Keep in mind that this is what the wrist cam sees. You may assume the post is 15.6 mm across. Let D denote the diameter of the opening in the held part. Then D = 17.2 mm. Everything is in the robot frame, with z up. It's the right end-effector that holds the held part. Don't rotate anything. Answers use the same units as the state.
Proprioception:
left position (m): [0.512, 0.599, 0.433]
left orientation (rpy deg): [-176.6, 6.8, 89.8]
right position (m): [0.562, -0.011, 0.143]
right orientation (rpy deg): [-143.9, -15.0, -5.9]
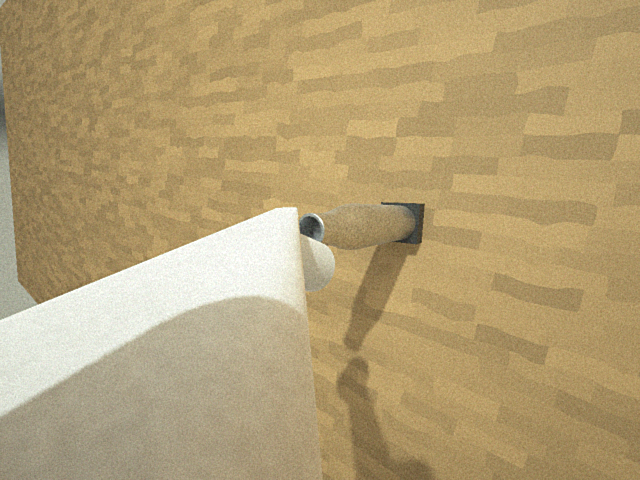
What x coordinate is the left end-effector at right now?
0.512

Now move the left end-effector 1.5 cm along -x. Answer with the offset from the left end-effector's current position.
[-0.015, 0.000, 0.000]
